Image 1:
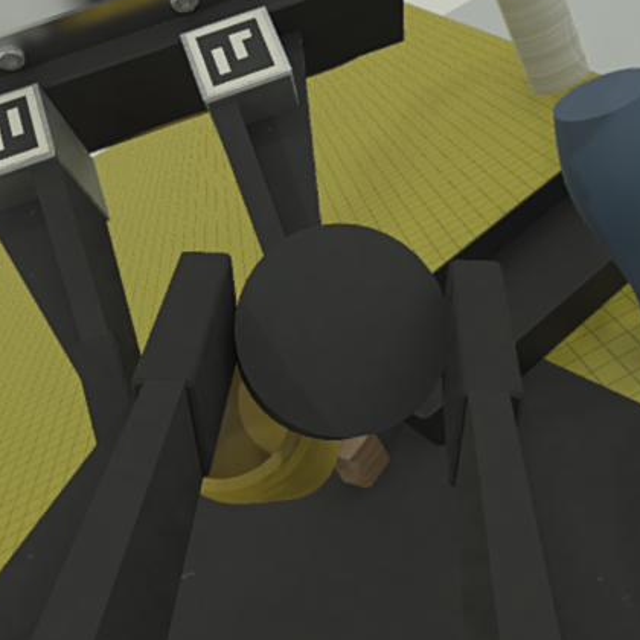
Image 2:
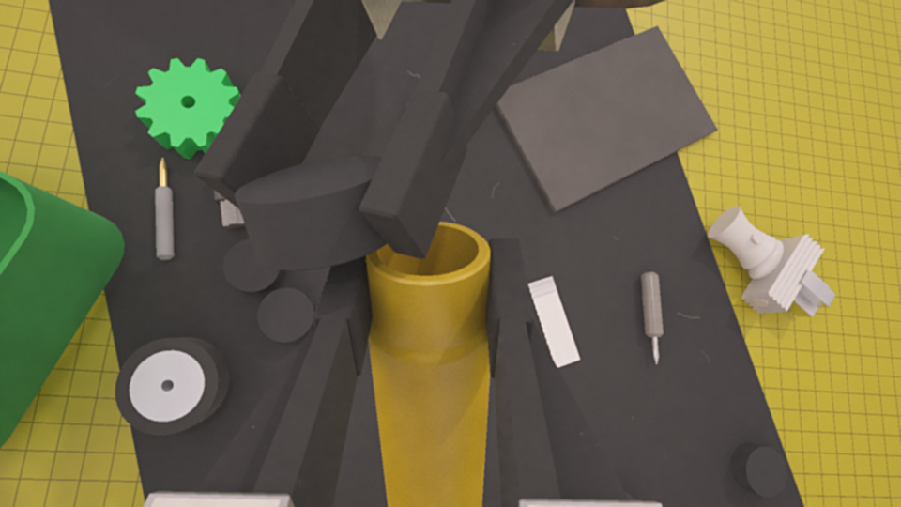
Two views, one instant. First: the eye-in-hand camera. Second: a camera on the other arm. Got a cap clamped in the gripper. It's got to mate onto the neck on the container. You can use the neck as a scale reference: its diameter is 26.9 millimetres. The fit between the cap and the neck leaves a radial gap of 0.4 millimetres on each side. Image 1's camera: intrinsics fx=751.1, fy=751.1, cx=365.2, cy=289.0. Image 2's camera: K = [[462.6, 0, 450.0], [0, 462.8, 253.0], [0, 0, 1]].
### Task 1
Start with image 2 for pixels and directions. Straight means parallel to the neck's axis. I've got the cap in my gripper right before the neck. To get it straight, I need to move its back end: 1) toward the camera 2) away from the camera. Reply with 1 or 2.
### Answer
1
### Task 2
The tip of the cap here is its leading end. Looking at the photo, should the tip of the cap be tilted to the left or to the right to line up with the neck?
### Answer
To the left.
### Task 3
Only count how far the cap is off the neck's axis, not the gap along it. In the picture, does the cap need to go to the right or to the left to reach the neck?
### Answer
It needs to go to the right.
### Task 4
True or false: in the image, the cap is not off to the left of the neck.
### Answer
False
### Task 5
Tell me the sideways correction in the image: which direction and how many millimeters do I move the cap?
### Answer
Right, 20.1 mm
